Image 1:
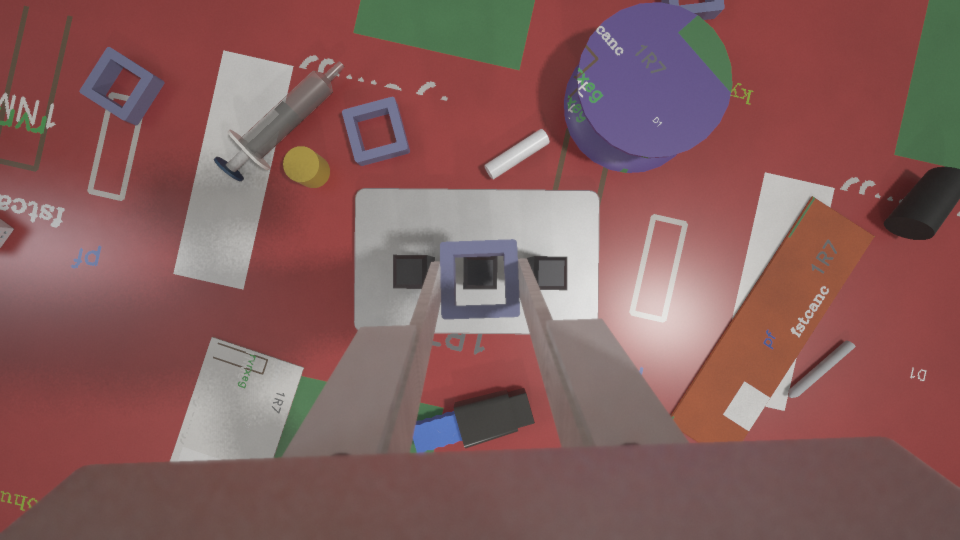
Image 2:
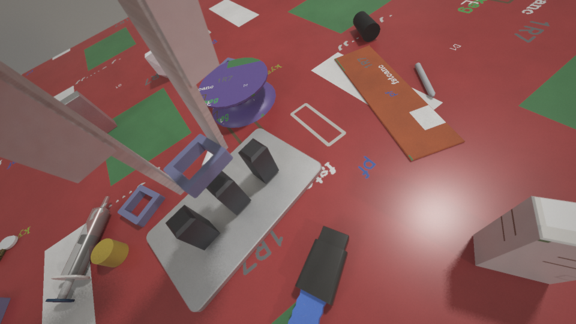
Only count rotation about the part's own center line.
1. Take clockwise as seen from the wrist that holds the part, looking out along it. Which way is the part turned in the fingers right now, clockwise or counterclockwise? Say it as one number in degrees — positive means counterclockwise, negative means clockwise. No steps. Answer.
0
